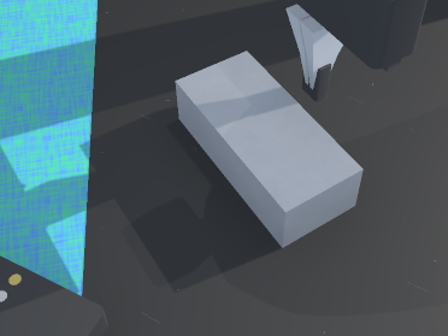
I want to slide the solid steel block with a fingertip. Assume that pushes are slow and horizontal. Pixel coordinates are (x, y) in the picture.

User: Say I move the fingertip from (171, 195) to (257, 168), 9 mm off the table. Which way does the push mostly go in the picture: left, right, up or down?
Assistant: right

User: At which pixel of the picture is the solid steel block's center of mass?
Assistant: (263, 142)

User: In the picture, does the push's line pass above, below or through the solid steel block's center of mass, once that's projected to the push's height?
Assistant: Below it

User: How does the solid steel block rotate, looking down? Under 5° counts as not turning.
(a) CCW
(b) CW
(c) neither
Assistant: a
